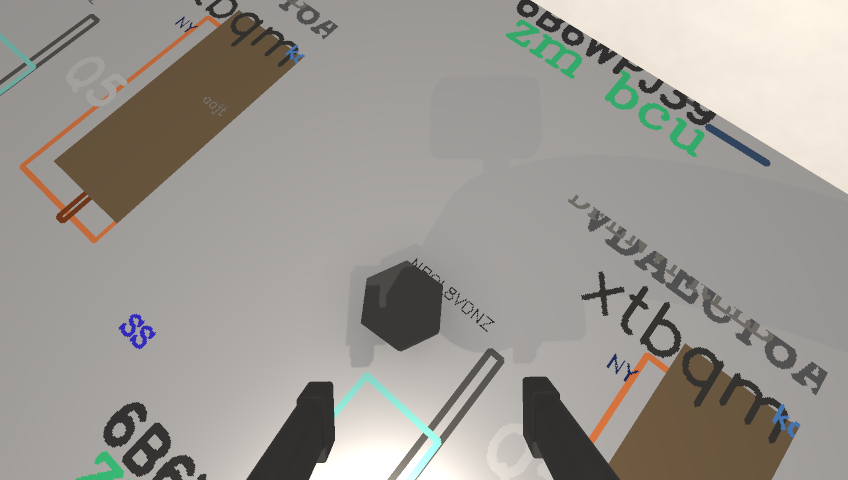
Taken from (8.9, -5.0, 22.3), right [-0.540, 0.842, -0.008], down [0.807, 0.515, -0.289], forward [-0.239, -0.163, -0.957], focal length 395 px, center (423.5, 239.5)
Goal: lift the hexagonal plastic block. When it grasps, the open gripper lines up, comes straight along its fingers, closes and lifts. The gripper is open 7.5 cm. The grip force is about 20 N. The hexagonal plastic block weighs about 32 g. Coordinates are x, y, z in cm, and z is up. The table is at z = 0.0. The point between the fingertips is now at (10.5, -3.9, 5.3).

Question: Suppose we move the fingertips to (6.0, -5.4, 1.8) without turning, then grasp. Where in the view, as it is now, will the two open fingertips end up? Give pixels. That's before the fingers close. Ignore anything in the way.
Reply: (378, 306) and (523, 303)

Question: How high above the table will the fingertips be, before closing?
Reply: 1.8 cm

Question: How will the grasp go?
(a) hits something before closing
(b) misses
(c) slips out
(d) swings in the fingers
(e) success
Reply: a

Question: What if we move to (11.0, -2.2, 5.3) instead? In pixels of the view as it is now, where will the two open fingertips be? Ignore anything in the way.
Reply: (362, 448) and (555, 444)

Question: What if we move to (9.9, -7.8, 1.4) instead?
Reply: (296, 348) and (443, 345)

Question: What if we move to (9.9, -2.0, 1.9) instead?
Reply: (390, 415) and (548, 412)

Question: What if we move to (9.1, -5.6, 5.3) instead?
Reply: (320, 358) and (501, 354)

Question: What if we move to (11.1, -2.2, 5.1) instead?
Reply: (362, 451) and (554, 447)

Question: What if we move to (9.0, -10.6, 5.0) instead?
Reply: (234, 291) and (404, 287)
